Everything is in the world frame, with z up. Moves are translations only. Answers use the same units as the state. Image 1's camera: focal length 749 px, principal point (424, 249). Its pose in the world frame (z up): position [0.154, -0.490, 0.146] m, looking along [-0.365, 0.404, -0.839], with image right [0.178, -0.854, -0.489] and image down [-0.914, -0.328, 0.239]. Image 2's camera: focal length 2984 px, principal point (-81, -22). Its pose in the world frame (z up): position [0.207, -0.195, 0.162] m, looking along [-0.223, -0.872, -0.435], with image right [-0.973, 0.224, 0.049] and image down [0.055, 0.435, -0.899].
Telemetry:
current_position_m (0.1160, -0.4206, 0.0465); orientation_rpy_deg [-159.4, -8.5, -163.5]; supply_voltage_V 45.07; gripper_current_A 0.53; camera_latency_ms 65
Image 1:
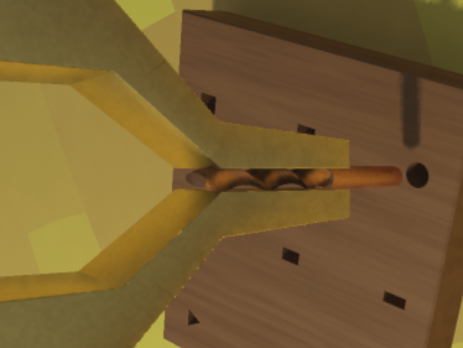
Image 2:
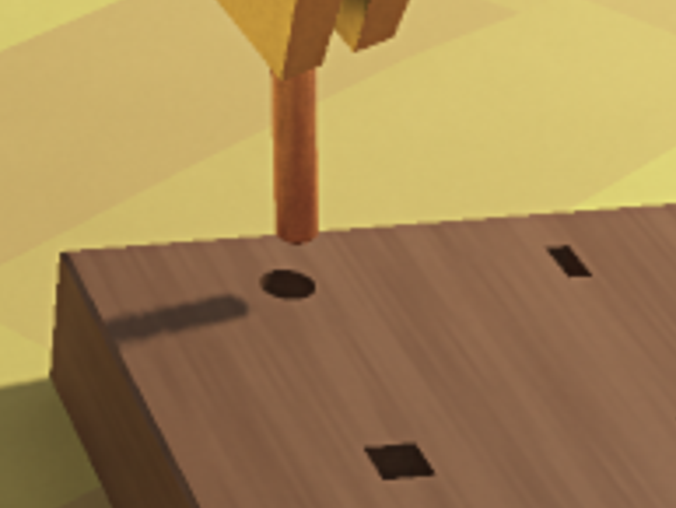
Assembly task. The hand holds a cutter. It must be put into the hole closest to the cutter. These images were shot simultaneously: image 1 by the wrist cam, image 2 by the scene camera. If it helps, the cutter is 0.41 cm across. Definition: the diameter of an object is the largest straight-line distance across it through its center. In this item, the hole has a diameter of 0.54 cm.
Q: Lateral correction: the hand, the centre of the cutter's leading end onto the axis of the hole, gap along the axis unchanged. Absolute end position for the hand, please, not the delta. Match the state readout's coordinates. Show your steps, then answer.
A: Now at (0.1160, -0.4206, 0.0465)
Move by (-0.0003, -0.0016, 0.0000)
x: 0.1160 - 0.0003 = 0.1157
y: -0.4206 - 0.0016 = -0.4222
z: 0.0465 + 0.0000 = 0.0465
=> (0.1157, -0.4222, 0.0465)
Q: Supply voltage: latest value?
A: 45.07 V
